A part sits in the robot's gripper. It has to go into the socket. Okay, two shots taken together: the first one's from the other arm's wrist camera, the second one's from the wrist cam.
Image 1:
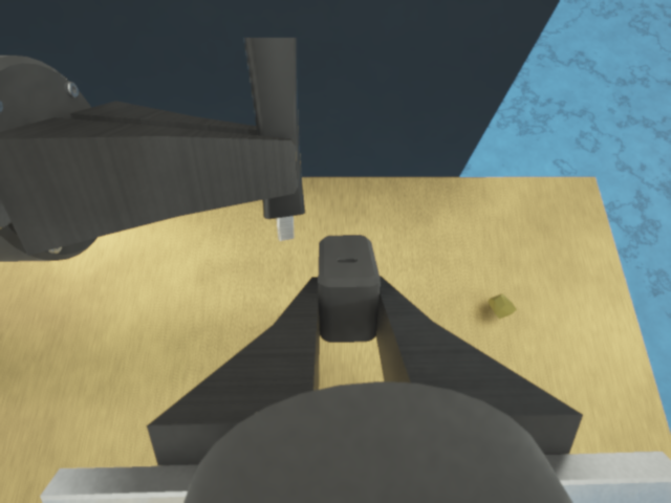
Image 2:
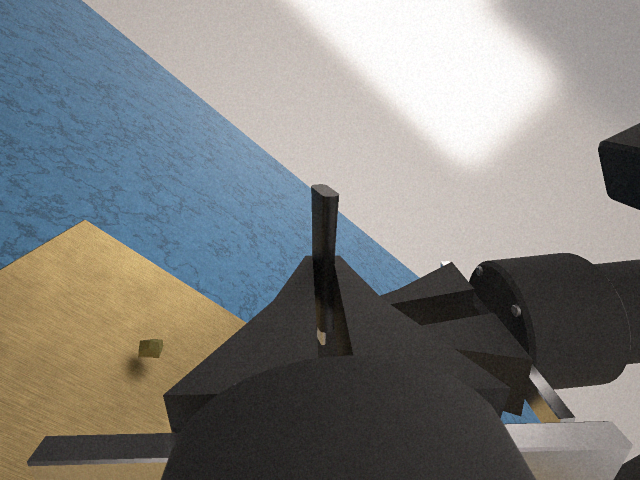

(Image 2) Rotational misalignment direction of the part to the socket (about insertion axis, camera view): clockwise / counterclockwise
counterclockwise
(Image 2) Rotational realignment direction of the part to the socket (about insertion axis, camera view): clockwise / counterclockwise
clockwise
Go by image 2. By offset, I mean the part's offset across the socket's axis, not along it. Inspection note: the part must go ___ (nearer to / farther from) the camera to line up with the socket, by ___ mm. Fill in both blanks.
Farther from, 23.5 mm
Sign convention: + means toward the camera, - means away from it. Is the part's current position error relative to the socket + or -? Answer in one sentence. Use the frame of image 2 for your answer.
The error is +.
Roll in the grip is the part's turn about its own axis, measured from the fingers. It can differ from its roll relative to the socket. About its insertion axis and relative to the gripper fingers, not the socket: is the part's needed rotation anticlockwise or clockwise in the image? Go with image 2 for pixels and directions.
clockwise
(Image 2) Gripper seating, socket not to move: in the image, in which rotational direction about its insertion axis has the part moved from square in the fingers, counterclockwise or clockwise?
Counterclockwise
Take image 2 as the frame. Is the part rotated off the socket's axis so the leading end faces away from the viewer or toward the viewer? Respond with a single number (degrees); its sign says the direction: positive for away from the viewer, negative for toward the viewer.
0
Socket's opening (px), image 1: (347, 260)
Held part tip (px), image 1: (286, 238)
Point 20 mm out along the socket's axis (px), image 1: (348, 204)
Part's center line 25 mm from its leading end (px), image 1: (281, 173)
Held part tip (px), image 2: (321, 340)
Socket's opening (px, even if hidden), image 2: (352, 309)
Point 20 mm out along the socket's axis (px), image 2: (355, 272)
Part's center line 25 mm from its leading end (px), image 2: (322, 289)
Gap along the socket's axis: 0.2 mm
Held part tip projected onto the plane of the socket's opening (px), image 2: (321, 340)
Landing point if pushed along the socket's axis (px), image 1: (286, 239)
